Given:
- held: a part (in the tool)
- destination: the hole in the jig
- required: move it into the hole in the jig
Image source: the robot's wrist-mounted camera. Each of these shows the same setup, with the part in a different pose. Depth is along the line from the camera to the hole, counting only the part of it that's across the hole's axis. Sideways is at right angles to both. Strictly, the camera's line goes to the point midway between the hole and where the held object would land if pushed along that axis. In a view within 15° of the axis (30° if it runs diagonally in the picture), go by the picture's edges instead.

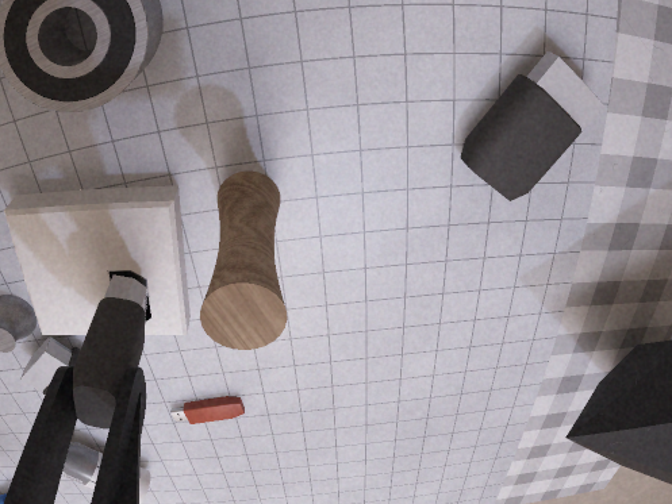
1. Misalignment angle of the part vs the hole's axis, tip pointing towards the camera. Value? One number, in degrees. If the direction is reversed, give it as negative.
+6
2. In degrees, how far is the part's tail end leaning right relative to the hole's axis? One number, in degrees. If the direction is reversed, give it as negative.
-1
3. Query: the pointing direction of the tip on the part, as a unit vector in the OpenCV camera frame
[0.06, -0.75, 0.66]
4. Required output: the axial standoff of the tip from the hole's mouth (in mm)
2 mm

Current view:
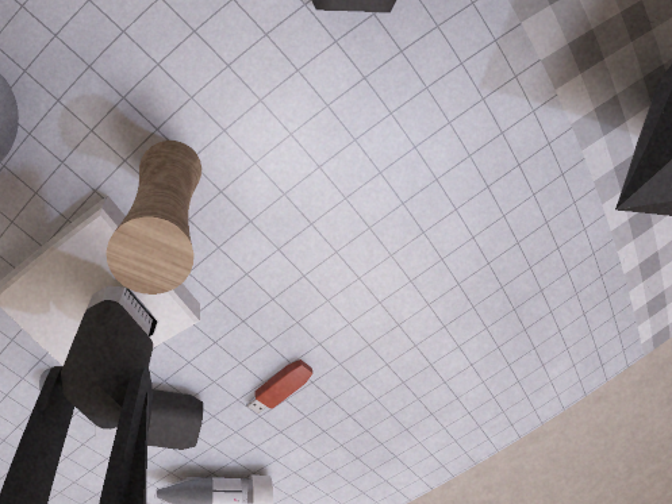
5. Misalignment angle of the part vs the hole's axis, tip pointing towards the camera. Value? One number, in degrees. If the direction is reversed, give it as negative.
+4
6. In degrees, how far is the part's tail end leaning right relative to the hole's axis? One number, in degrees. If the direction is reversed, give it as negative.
-3
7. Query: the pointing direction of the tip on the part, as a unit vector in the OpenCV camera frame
[0.00, -0.67, 0.74]
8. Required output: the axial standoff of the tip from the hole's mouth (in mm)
2 mm

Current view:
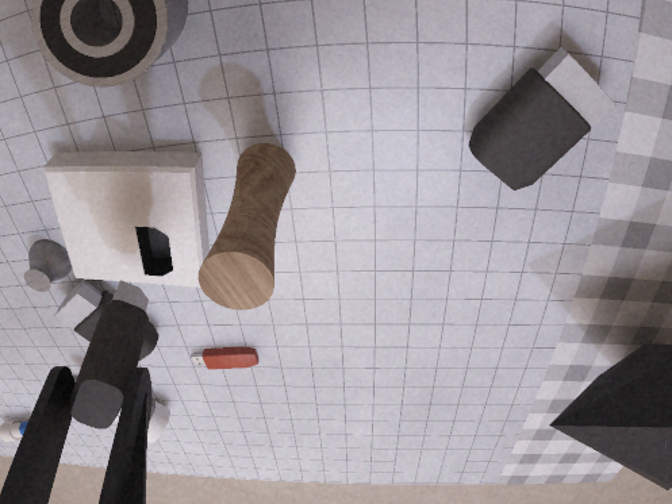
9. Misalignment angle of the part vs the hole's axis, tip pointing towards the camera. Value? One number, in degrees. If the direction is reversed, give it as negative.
-10
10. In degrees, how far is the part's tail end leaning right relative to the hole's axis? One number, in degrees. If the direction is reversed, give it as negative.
+4
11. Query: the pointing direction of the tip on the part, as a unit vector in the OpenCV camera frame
[0.00, -0.67, 0.74]
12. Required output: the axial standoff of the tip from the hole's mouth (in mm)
29 mm

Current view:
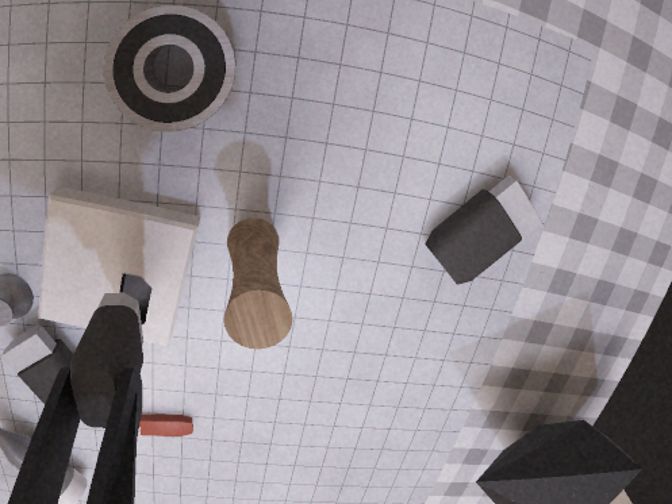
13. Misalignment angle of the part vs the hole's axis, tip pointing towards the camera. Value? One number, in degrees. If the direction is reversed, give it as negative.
-1
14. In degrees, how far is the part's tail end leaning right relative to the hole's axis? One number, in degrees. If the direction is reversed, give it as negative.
-1
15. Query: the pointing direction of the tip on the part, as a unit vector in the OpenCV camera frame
[-0.03, -0.55, 0.83]
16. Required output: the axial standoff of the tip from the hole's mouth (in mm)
22 mm

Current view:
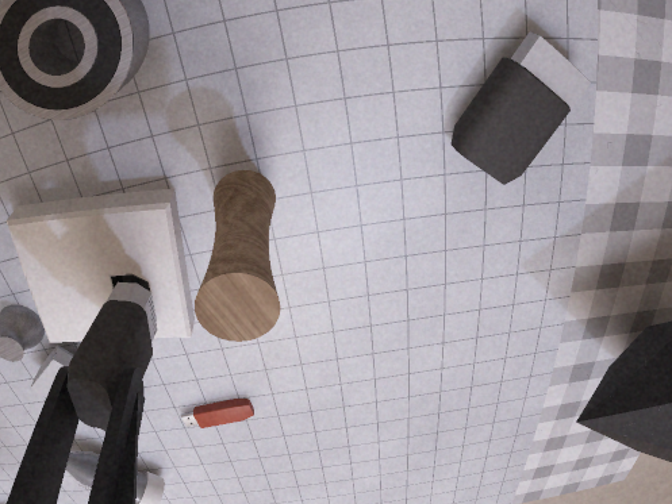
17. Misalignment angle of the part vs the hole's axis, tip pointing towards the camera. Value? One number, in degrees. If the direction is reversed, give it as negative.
+3
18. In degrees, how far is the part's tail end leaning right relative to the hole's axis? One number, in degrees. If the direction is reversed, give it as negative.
-7
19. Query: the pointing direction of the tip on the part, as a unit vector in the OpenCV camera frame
[0.14, -0.67, 0.73]
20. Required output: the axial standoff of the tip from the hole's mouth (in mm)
3 mm

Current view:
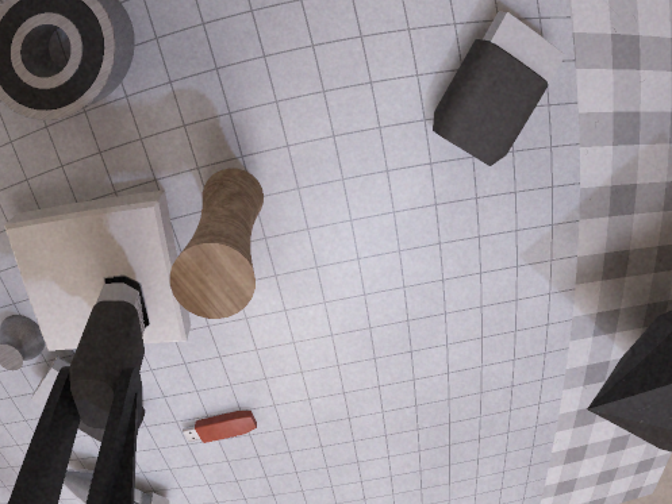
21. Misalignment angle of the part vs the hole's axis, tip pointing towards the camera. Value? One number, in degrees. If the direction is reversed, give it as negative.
+4
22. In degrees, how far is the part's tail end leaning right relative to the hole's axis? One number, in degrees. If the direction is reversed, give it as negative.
+4
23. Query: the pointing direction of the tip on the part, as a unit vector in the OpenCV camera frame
[0.00, -0.67, 0.74]
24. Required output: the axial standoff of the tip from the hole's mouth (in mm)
3 mm

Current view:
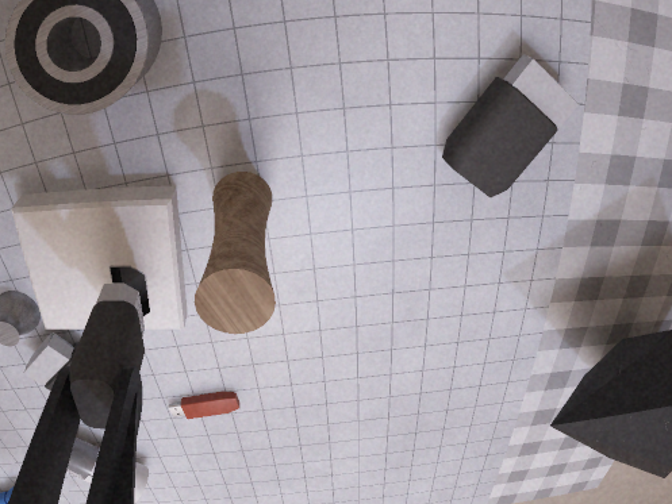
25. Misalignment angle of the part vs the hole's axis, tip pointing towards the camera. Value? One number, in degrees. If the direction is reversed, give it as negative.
0
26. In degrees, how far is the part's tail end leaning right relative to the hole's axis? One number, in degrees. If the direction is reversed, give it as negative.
0
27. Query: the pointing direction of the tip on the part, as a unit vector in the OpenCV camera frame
[0.00, -0.67, 0.74]
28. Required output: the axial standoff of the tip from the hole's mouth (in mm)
10 mm

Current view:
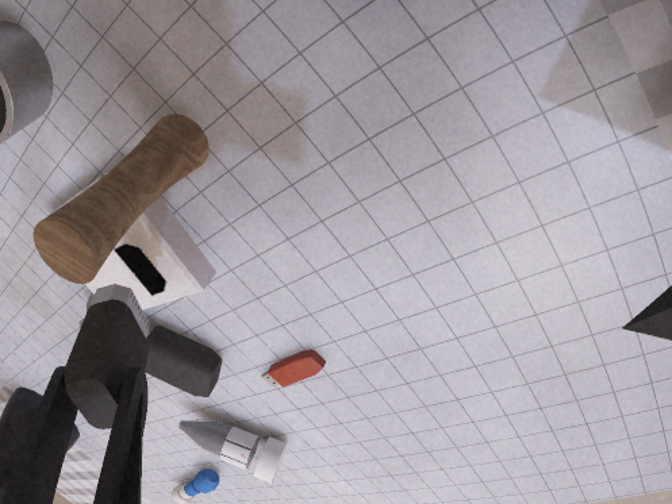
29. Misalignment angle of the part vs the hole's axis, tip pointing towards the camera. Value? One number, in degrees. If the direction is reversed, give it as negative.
-20
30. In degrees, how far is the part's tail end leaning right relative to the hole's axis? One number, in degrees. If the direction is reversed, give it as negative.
+12
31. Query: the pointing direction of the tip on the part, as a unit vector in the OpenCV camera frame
[0.00, -0.67, 0.74]
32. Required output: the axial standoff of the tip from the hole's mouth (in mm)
21 mm
